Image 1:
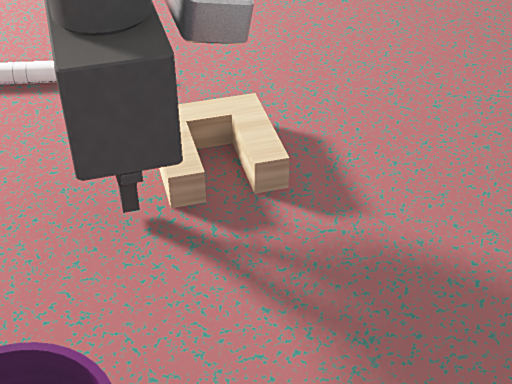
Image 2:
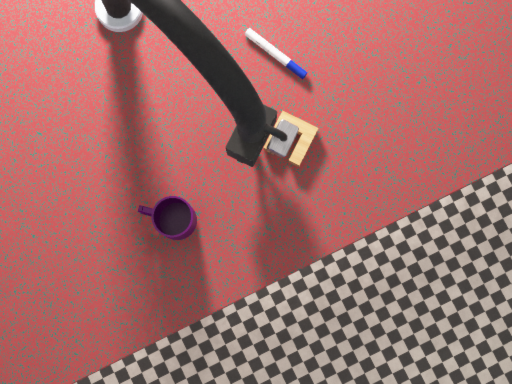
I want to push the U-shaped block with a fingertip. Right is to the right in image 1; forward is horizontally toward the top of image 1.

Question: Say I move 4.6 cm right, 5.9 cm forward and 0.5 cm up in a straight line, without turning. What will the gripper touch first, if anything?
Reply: The U-shaped block
